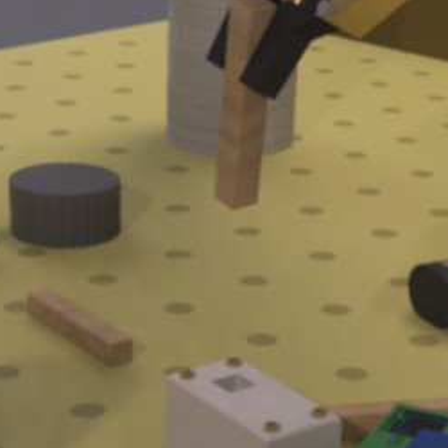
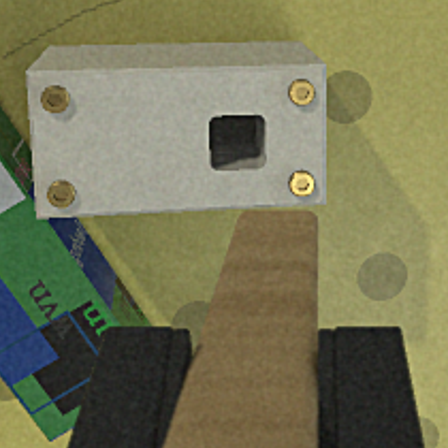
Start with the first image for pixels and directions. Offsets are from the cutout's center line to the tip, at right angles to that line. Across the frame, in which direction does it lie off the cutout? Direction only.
left

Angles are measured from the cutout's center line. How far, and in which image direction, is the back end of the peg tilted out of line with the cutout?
3° to the right

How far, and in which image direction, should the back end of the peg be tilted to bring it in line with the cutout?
3° to the left

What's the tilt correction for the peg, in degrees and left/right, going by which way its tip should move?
3° right

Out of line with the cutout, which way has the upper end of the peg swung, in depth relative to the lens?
Toward the lens

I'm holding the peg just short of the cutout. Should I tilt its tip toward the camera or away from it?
Toward the camera.
